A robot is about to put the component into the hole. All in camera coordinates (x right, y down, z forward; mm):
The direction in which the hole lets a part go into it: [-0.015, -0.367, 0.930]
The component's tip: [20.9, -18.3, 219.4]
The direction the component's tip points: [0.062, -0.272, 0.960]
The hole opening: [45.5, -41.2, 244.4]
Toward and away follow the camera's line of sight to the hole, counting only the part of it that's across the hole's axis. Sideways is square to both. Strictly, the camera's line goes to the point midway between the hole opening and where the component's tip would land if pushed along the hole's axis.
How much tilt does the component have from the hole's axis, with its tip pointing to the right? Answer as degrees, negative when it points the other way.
1
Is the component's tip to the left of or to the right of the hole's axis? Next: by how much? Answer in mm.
Left, 27.6 mm
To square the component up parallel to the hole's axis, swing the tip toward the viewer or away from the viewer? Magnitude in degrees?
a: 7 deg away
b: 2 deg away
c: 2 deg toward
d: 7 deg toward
d
